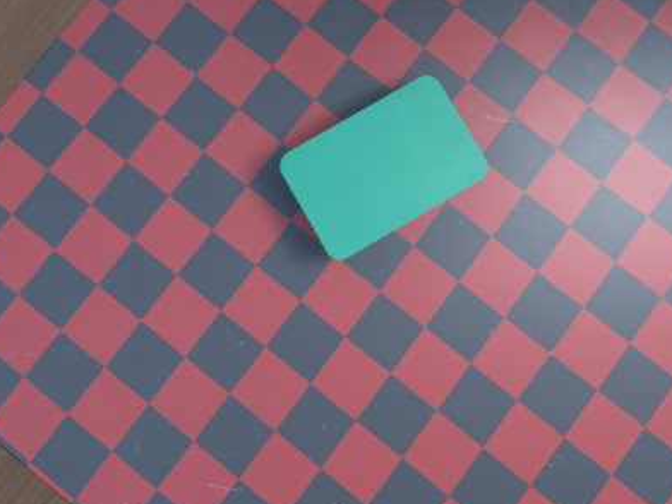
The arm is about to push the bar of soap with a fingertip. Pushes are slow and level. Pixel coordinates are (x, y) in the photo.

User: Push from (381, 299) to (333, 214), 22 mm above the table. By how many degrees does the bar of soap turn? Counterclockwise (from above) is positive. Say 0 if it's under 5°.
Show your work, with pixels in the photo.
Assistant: In the photo, it goes mostly up.
The center of mass is at (380, 167).
The push's line passes left of the center of mass.
Pushing up, left of the center of mass, turns it clockwise.
Answer: -32
